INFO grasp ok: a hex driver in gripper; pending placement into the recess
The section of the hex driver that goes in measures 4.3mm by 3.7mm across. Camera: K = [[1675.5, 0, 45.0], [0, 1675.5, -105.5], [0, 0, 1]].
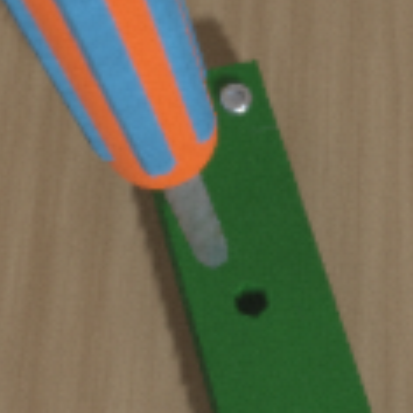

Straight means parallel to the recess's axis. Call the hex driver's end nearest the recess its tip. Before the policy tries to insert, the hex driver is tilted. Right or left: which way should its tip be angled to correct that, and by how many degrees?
Left, 6 degrees

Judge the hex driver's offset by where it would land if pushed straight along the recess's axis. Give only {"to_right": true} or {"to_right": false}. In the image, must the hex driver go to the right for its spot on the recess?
{"to_right": true}

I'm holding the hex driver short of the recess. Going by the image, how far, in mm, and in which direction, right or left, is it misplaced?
5.9 mm, left

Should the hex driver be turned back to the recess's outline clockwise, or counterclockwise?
counterclockwise

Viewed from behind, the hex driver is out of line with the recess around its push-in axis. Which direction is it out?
Clockwise

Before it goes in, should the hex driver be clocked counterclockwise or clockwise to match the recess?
counterclockwise

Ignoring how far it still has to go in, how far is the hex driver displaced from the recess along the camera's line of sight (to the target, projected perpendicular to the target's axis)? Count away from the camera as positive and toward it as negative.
+2.1 mm

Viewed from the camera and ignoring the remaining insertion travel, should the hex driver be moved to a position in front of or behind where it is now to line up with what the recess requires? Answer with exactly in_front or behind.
in_front

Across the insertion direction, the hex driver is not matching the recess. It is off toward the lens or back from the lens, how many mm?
Back from the lens, 2.1 mm.

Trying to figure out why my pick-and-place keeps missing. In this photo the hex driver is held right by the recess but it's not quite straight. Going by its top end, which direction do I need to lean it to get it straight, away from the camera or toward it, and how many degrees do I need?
Away from the camera, 13°

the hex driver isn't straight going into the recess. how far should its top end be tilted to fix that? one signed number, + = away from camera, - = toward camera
+13°

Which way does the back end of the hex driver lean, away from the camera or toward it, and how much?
Toward the camera, 13 degrees.
